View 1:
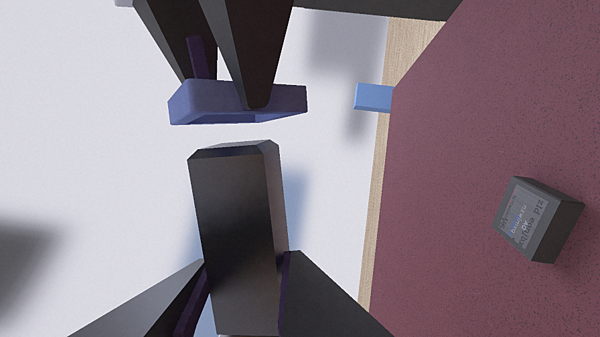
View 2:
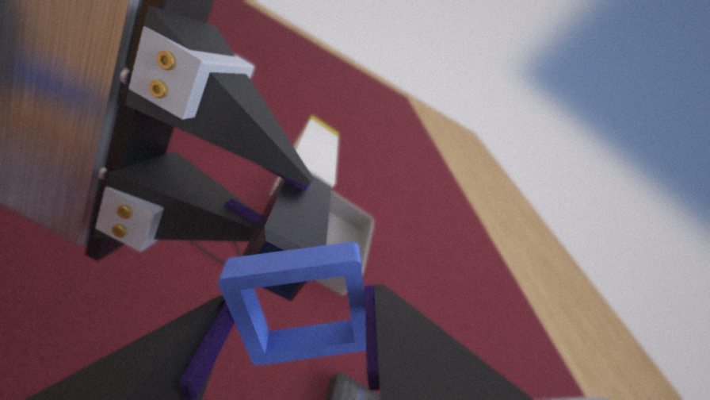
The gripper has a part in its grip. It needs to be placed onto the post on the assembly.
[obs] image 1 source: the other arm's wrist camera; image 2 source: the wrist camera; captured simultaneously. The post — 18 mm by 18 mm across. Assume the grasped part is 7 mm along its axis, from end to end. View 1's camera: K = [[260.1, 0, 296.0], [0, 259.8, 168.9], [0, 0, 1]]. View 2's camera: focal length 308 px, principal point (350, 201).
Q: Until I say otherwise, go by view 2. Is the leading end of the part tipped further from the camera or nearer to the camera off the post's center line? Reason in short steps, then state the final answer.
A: If it were straight, the part would be seen about 44° from end-on
It's seen about 47° from end-on
Its rear end leans 47 - 44 = 3° further from the camera, so its leading end points nearer to the camera
=> nearer

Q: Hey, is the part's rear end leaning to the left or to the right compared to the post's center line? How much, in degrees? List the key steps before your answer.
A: Leading end at (303, 296)
10 mm back along its center line: (301, 330)
If it were straight, that would be at (298, 329)
The difference has a component of 3.4 px to the right
At about 4.56 px/mm, that's 3.4 / 4.56 = 0.7 mm
Its rear end leans asin(0.7 / 10) = 4° that way, so its leading end points to the left
=> right, 4°

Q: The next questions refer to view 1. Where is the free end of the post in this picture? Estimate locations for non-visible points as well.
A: (236, 143)

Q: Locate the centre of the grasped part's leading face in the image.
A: (235, 119)

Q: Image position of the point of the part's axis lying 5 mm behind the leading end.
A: (233, 101)

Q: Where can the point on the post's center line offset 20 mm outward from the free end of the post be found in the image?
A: (225, 61)

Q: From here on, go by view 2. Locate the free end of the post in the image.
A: (277, 271)

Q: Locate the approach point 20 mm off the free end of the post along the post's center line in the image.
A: (258, 336)

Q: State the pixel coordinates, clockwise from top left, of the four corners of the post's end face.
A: (265, 240), (314, 266), (287, 299), (241, 277)

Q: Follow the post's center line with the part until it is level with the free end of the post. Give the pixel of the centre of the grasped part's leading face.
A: (306, 278)

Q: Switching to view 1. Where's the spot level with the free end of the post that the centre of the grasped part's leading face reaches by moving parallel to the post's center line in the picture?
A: (238, 141)
